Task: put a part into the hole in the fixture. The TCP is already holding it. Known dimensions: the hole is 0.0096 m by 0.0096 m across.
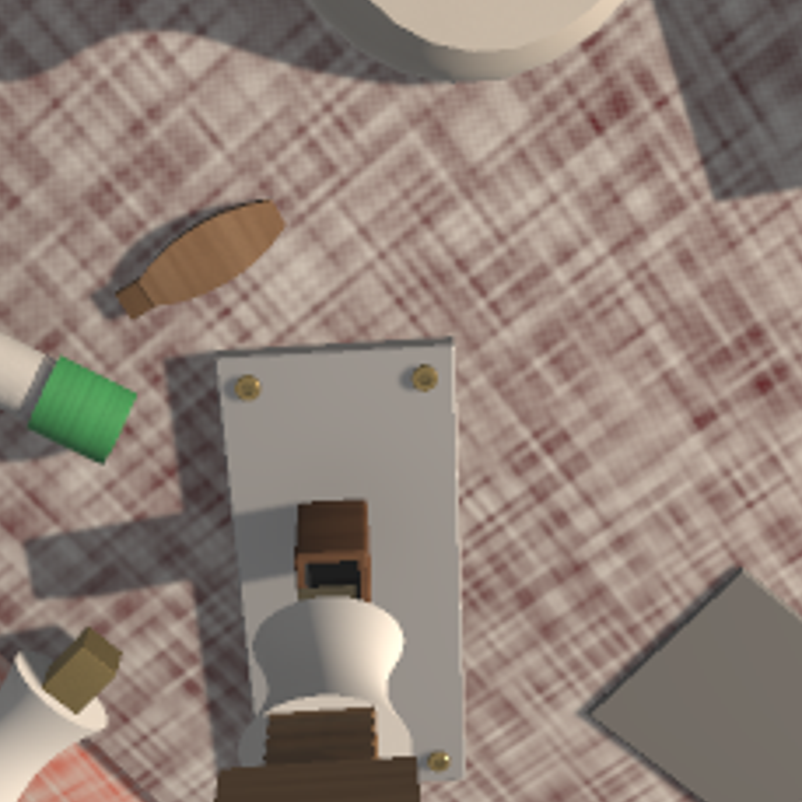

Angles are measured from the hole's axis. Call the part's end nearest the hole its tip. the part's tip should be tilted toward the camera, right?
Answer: yes

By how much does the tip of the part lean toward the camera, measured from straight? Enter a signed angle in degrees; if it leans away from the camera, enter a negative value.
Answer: -5°

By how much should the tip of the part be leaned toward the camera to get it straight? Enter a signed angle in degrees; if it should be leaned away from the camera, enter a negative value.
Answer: 5°

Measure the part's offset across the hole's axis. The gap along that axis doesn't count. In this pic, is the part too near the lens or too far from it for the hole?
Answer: Too near

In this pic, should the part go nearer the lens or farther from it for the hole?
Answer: Farther
